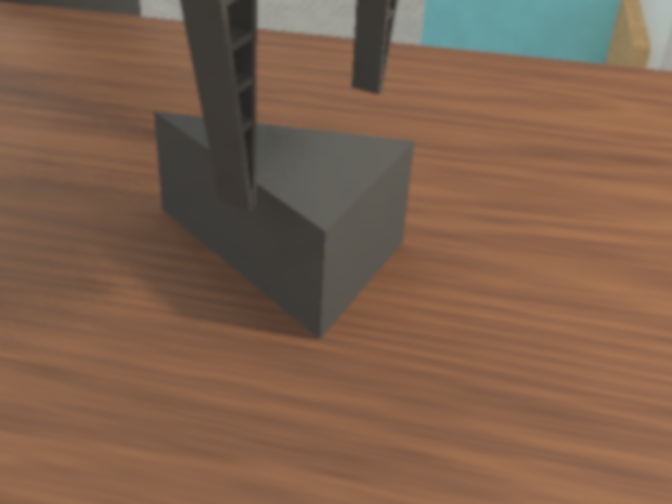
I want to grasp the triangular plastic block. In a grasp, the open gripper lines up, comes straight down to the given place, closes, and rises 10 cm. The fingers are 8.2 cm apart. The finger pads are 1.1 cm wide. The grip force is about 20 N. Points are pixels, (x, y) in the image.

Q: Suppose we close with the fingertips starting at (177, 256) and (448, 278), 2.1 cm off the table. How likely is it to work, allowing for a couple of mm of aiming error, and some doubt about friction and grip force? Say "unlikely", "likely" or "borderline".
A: borderline
